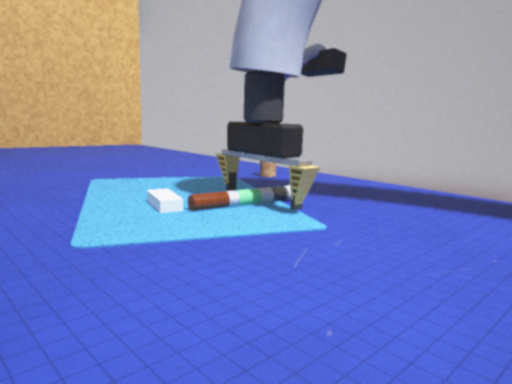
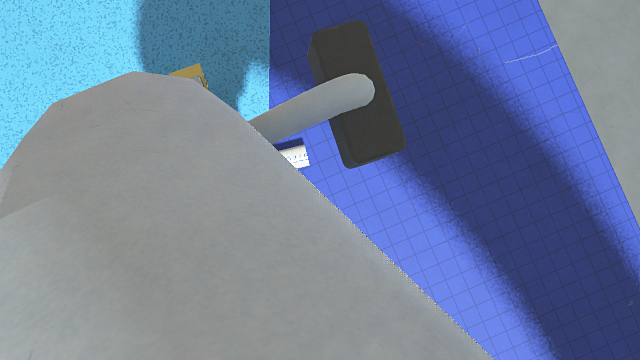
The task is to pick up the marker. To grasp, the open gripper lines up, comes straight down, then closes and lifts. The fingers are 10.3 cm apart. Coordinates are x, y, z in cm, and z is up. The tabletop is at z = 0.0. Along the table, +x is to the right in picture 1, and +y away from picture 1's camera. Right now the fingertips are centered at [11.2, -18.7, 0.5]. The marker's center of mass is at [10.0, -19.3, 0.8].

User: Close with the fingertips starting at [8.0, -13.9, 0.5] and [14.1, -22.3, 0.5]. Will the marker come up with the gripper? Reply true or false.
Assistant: true
